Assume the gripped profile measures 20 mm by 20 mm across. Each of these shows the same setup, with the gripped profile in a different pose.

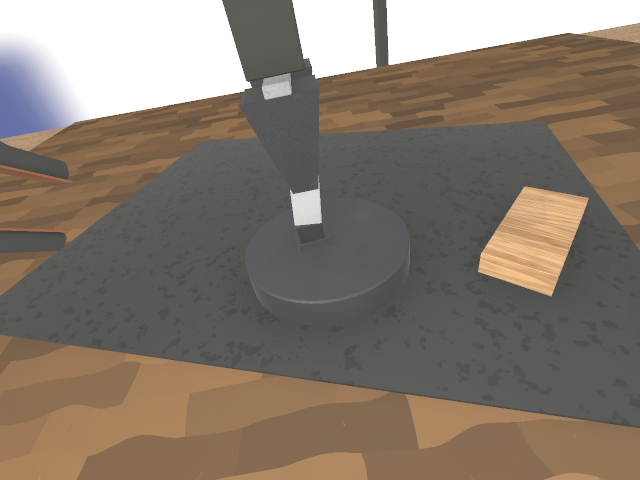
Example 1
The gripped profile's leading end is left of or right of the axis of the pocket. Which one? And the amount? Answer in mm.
1 mm left
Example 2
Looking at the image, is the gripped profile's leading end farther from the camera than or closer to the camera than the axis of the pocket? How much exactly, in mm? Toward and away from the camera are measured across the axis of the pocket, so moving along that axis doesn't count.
4 mm closer
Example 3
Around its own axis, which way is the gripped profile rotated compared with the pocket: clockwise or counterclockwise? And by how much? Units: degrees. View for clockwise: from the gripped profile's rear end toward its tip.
8 degrees clockwise
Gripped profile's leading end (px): [307, 216]
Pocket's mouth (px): [311, 232]
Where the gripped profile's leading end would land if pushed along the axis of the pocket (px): [311, 236]

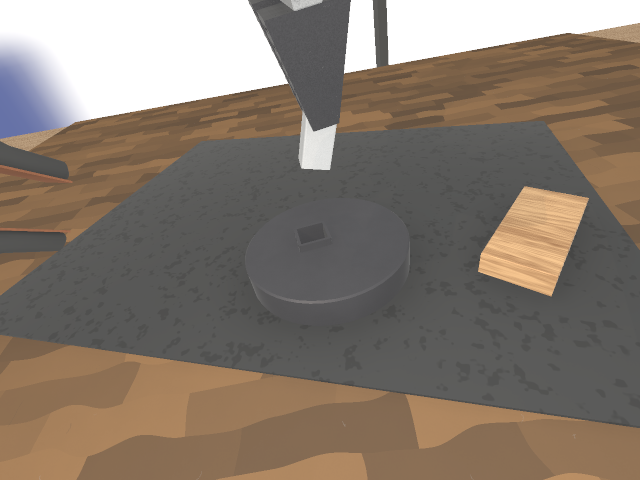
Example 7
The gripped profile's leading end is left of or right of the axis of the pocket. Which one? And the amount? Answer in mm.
12 mm right
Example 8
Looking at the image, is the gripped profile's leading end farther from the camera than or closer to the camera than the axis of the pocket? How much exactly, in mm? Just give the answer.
1 mm farther
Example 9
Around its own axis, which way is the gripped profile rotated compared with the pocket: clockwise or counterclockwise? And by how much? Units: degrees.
4 degrees clockwise
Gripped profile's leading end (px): [313, 163]
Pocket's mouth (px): [311, 232]
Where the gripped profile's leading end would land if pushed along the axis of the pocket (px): [326, 229]

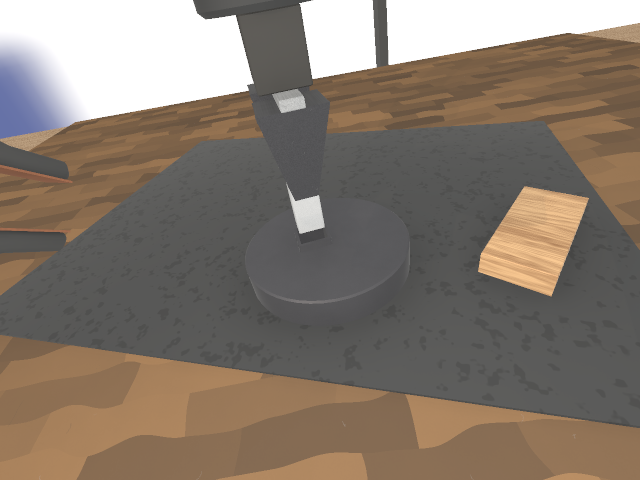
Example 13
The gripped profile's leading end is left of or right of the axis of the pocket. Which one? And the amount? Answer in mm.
0 mm
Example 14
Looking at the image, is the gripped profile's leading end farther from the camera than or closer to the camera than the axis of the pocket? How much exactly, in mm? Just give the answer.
0 mm
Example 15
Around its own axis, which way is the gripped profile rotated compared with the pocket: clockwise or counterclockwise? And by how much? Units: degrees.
0 degrees
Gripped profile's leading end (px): [309, 223]
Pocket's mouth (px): [311, 232]
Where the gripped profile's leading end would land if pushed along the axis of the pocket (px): [311, 232]

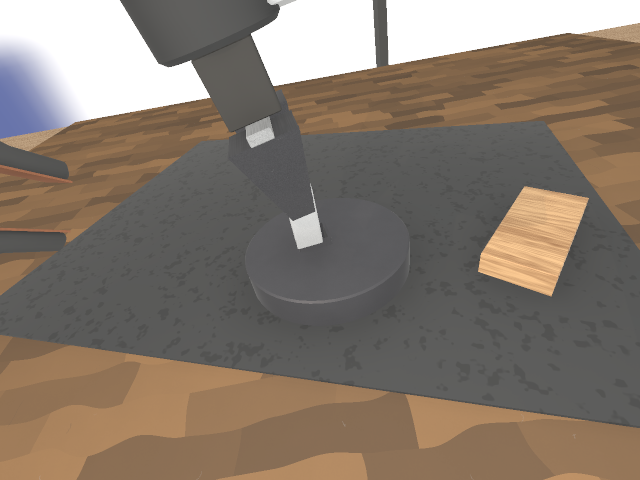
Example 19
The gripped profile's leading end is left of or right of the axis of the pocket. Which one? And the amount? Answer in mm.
4 mm left
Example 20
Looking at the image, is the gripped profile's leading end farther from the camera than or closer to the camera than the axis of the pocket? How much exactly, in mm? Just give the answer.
7 mm closer
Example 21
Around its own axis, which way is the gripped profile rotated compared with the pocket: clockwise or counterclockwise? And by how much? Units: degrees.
0 degrees
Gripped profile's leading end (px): [308, 238]
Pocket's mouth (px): [311, 232]
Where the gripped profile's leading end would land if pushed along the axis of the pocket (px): [308, 238]

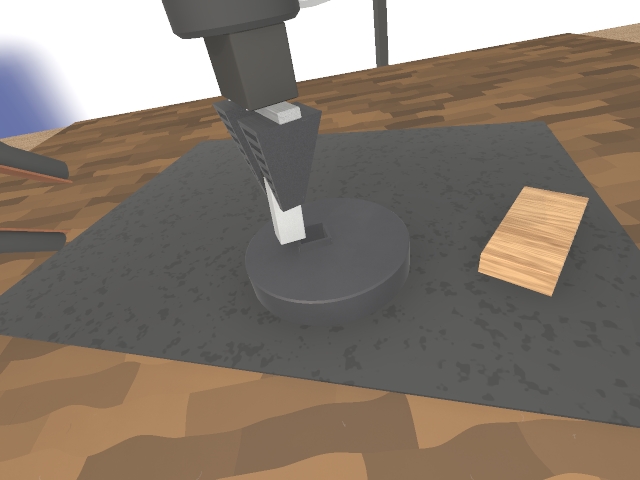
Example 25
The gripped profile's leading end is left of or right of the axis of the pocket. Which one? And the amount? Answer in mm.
17 mm left
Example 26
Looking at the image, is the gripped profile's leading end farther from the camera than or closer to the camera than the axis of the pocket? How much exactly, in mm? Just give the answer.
0 mm
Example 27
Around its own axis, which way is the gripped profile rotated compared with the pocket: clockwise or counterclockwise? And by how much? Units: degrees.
8 degrees counterclockwise
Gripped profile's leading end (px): [290, 235]
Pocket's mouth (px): [311, 232]
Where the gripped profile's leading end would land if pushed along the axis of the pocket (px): [291, 238]

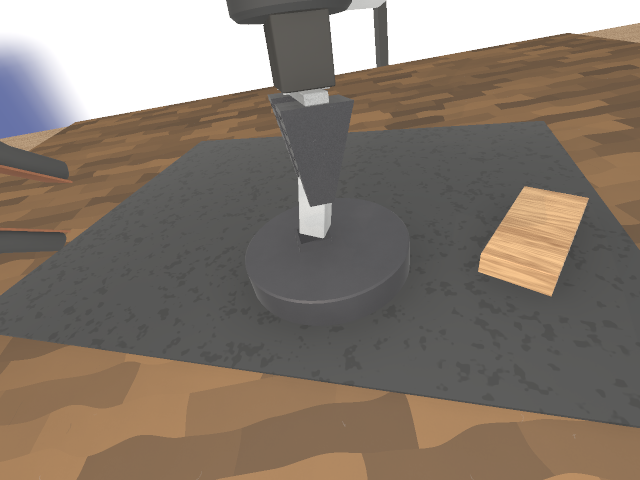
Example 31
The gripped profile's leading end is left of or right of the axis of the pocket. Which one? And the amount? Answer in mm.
4 mm right
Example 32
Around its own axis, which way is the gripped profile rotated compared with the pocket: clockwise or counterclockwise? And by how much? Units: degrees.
31 degrees clockwise
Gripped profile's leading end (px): [315, 228]
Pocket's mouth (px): [311, 232]
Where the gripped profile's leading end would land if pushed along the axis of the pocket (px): [316, 232]

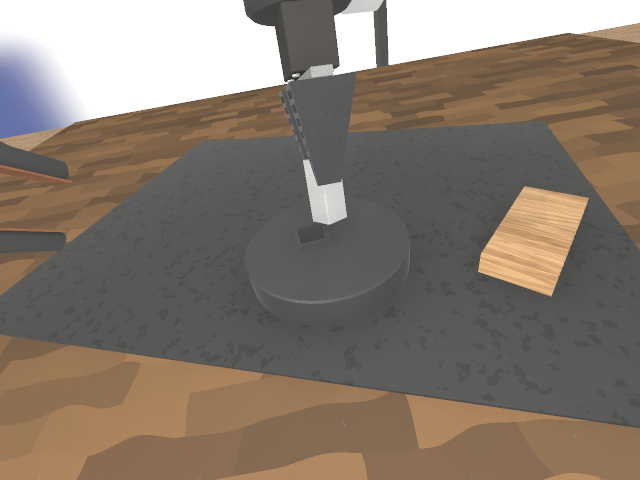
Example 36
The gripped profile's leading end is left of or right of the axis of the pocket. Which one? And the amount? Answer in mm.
16 mm right
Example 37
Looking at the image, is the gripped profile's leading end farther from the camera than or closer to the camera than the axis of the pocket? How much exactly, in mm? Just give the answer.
3 mm farther
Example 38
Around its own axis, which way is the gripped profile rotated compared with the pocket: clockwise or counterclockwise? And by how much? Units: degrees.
31 degrees counterclockwise
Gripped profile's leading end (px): [330, 218]
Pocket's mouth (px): [311, 232]
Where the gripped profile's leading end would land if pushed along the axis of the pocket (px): [331, 226]

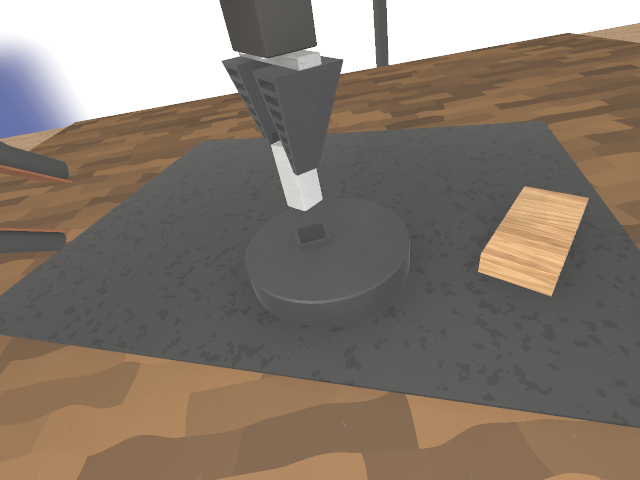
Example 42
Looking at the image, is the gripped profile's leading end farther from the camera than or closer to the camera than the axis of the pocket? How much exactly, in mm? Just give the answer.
5 mm farther
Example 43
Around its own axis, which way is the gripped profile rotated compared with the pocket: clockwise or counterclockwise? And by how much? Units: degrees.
35 degrees counterclockwise
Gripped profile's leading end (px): [305, 202]
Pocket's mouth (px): [311, 232]
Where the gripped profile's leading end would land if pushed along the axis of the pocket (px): [311, 229]
